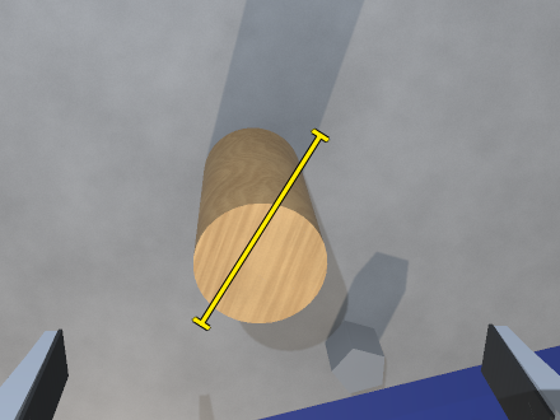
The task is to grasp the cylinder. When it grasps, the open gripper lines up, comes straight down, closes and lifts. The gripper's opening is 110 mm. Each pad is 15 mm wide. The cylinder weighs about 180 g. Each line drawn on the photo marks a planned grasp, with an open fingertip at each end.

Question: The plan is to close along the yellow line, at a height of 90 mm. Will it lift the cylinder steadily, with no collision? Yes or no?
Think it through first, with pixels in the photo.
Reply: Open fingertips: (201, 323) and (320, 135)
Way in: clear.
The fingers overlap it by 29 mm from their tips.
Width at the pads: 56 mm
Once gripped, the pads press on it head-on.
Weight: about 180 g
Center of mass: (255, 213), 1 mm horizontally from the middle of where it's gripped
The pads can hold that.
Answer: Yes
